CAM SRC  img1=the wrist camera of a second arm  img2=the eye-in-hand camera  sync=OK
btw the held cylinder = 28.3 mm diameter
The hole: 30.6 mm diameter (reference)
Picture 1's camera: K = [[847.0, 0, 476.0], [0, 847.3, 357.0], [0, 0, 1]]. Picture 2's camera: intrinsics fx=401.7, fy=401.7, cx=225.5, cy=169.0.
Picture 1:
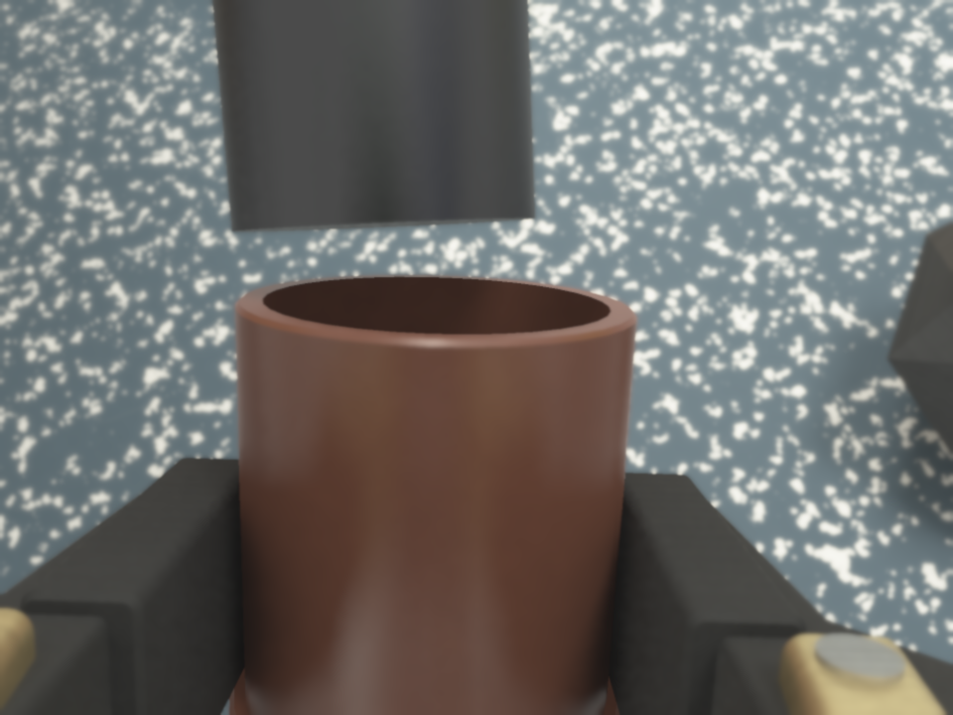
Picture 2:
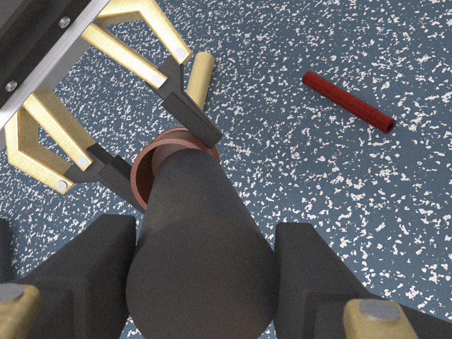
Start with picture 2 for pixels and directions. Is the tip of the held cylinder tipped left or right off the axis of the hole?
Left

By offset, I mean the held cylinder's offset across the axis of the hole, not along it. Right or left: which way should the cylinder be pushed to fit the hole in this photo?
It should be pushed to the left.

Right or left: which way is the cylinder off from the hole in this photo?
It's off to the right.

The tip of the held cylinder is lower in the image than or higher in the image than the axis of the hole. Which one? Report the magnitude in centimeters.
Lower, 0.01 cm
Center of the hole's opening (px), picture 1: [438, 300]
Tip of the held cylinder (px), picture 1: [386, 225]
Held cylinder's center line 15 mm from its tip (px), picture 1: [376, 60]
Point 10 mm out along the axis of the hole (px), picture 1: [441, 186]
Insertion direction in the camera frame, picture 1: [-0.04, 0.97, 0.22]
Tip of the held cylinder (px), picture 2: [190, 183]
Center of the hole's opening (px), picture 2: [172, 179]
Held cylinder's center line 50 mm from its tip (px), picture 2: [195, 221]
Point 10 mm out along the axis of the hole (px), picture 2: [169, 185]
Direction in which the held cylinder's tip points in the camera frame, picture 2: [-0.12, -0.18, 0.98]
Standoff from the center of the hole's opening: 0.60 cm
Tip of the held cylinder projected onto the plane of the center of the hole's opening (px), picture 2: [191, 180]
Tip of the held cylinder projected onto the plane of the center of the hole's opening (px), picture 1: [385, 288]

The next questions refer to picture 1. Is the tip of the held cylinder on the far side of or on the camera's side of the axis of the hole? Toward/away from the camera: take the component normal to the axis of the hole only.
Far side

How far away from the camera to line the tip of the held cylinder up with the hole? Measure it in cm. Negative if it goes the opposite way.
-0.62

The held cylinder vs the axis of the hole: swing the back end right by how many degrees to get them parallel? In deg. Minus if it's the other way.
4

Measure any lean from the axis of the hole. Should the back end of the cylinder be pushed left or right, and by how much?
Right, 4°
